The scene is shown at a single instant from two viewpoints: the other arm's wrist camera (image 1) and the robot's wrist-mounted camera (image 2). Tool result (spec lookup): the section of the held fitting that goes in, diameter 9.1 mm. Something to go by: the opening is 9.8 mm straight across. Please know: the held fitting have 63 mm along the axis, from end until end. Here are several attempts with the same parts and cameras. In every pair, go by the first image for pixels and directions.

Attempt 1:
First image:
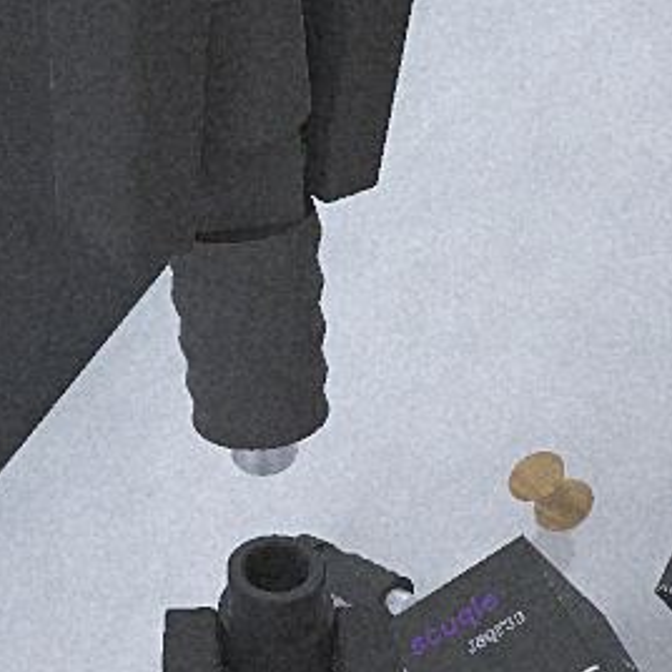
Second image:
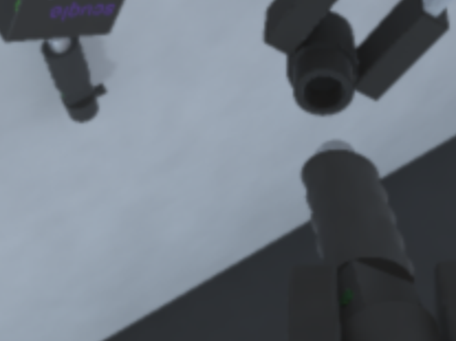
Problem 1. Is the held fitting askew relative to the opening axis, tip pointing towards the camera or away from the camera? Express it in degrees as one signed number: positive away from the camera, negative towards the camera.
7
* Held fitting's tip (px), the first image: (264, 453)
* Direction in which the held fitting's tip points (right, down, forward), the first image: [0.15, 0.75, 0.64]

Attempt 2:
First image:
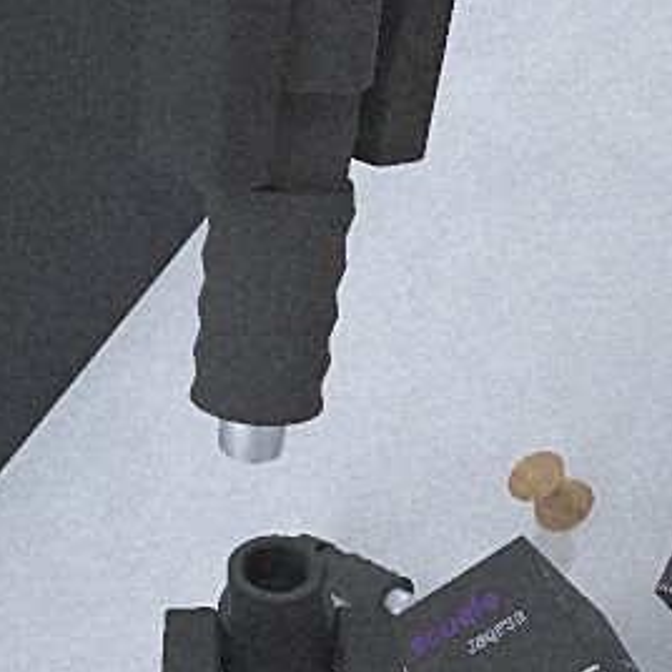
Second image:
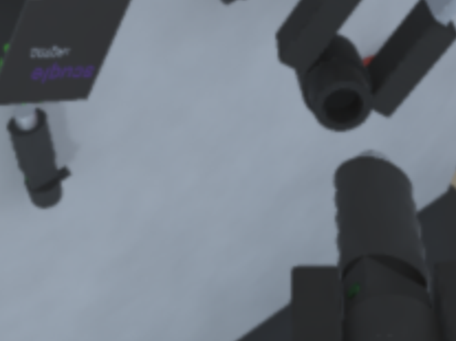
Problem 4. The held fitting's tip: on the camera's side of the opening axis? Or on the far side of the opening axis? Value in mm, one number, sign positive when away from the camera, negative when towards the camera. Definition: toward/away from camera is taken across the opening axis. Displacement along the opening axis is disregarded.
1.4
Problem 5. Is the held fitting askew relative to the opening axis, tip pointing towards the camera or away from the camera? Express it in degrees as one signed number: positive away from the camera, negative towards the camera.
-5
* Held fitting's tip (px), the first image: (250, 446)
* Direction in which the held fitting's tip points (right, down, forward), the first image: [-0.05, 0.87, 0.49]

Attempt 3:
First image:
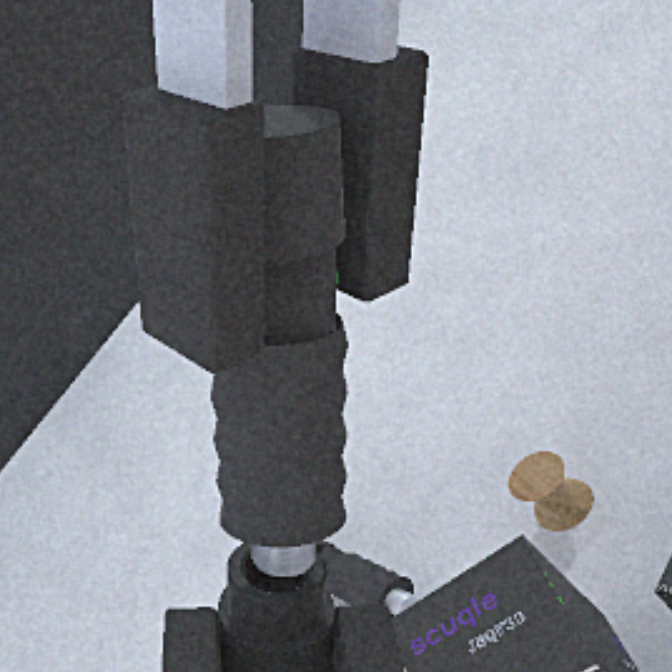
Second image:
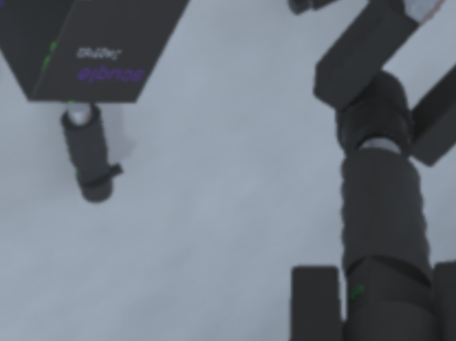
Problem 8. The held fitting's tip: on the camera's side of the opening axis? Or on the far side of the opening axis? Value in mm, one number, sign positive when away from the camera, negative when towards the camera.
-1.4
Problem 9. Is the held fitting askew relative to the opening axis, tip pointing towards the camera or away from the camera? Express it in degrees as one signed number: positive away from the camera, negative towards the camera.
-5
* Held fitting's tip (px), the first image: (283, 557)
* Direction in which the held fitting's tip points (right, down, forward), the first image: [0.09, 0.87, 0.48]

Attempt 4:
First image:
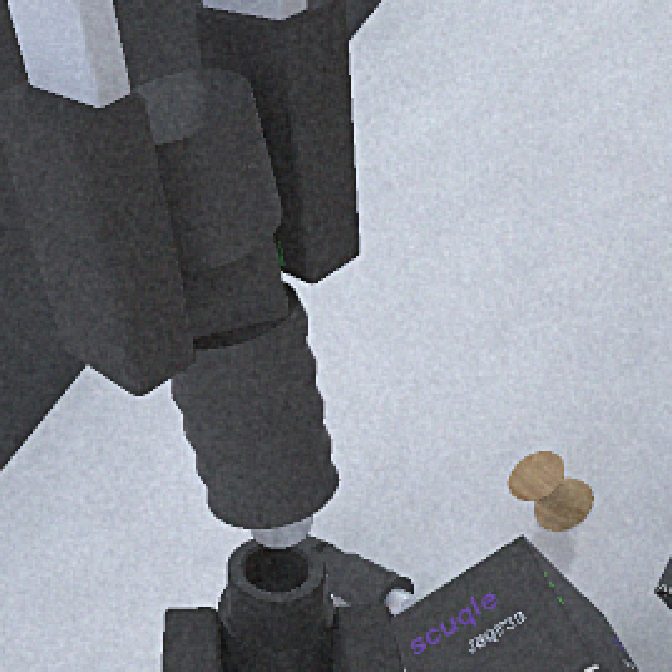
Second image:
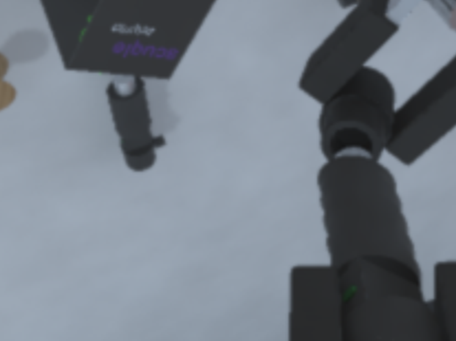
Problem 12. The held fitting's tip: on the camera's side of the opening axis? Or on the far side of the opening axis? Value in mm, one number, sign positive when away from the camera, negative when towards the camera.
-2.9
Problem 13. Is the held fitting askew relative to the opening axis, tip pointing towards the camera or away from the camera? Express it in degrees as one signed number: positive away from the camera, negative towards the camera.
8
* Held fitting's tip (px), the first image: (281, 523)
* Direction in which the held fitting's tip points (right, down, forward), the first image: [0.26, 0.73, 0.63]
